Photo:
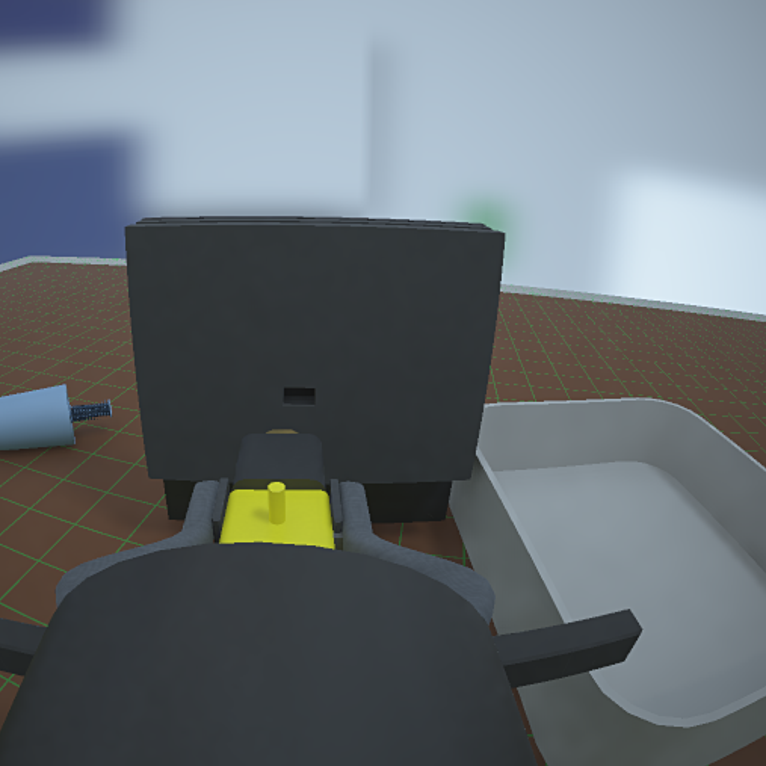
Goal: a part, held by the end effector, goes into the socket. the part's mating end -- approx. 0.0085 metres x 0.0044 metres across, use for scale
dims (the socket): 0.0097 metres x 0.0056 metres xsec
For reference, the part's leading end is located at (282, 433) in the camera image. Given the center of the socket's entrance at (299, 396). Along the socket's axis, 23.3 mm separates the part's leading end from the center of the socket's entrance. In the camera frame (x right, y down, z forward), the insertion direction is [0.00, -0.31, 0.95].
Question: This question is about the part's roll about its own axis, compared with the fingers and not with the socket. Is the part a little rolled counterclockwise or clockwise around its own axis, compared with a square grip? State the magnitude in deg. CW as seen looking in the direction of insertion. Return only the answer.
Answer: 0°

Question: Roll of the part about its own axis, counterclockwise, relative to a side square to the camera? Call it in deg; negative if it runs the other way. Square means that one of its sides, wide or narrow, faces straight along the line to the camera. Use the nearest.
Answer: 3
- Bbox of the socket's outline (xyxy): [283, 388, 315, 405]
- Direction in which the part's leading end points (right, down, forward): [0.00, -0.31, 0.95]
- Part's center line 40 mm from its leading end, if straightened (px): (277, 529)
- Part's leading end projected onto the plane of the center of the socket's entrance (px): (284, 396)
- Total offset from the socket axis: 5 mm
